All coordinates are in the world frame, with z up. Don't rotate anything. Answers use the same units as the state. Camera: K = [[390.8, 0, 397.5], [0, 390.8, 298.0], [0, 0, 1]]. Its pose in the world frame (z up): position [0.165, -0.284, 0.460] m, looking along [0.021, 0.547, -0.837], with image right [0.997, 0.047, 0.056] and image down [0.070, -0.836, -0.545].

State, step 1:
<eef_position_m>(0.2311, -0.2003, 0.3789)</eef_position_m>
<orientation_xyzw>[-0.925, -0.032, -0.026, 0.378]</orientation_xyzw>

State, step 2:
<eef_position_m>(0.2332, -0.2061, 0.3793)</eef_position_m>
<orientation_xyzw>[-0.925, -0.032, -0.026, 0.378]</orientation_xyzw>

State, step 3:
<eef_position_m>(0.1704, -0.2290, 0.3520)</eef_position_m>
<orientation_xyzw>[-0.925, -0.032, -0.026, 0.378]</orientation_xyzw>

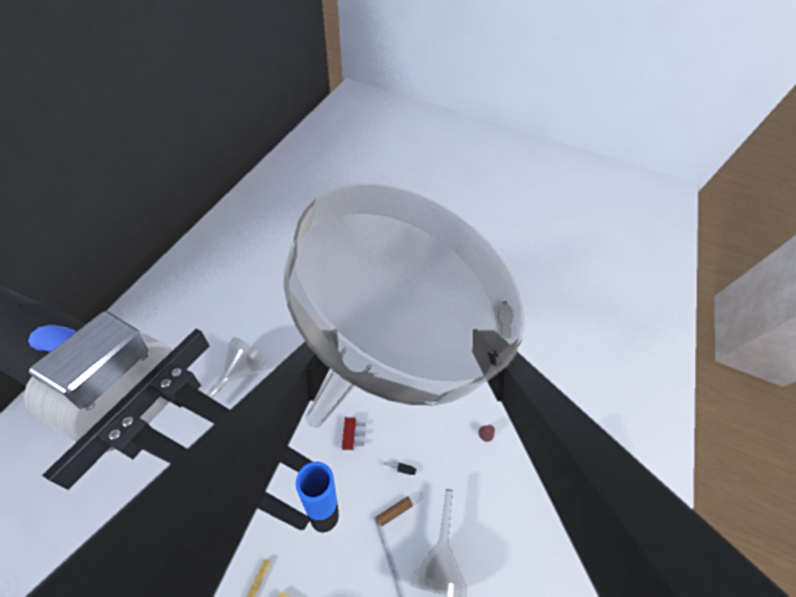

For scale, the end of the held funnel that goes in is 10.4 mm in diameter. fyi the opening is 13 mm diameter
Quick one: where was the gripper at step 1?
(0.2311, -0.2003, 0.3789)
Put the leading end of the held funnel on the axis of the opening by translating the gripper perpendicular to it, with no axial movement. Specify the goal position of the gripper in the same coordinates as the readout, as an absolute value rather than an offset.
(0.1705, -0.2448, 0.3540)
